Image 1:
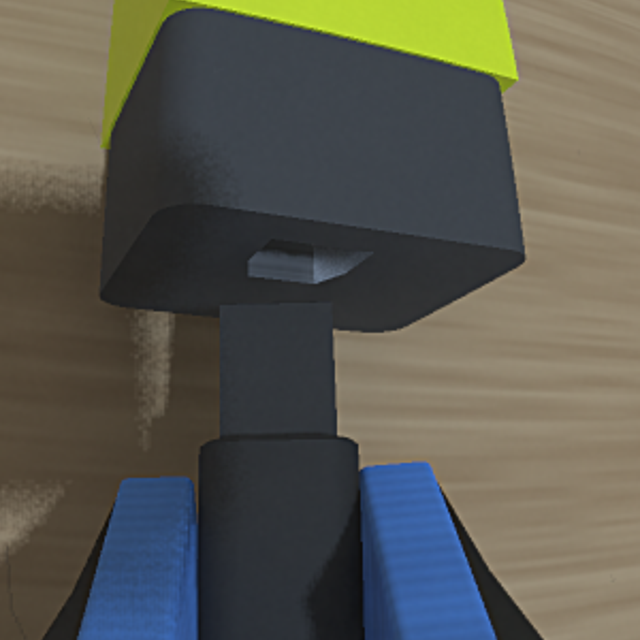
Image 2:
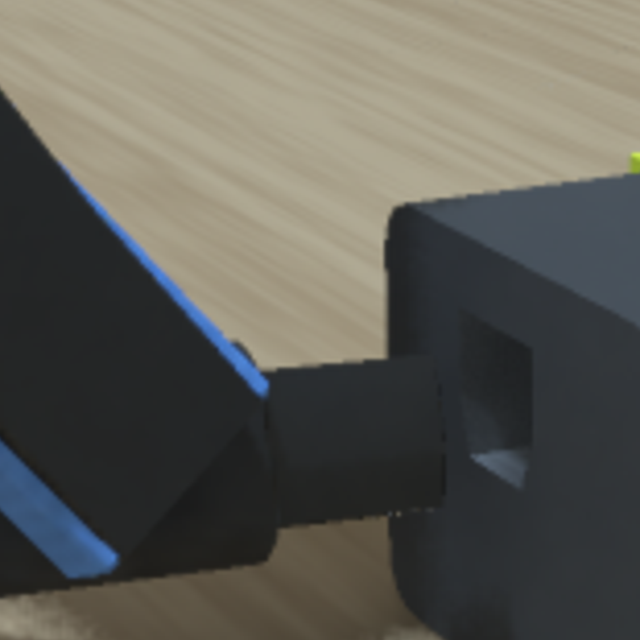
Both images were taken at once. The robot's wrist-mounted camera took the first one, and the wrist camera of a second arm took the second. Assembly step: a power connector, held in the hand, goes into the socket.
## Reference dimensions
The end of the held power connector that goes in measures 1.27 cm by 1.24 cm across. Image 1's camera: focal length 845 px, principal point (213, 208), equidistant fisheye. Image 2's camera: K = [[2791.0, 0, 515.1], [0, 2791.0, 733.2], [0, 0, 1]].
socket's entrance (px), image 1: (302, 264)
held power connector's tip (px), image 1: (276, 319)
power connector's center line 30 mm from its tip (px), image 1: (280, 570)
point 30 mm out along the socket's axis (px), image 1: (305, 513)
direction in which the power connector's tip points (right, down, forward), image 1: [0.01, -0.89, 0.46]
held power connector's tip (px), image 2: (413, 436)
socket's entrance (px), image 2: (495, 401)
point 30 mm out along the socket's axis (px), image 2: (158, 457)
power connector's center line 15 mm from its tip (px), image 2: (246, 454)
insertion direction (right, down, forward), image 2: [0.88, -0.20, 0.43]
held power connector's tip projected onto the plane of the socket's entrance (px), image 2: (482, 424)
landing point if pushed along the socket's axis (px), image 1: (275, 269)
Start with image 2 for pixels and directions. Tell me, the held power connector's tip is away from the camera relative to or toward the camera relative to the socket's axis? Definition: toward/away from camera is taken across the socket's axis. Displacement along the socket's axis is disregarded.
away
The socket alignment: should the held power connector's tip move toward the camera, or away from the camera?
toward
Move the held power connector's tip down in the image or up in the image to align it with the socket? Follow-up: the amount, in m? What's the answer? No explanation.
up, 0.0018 m
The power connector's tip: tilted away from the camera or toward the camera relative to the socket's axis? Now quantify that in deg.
away, 1°
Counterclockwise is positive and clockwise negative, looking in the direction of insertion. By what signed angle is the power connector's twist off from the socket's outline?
+23°
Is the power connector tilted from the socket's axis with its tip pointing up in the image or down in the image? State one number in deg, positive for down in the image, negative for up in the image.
+3
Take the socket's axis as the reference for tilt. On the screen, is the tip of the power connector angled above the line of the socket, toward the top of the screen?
No
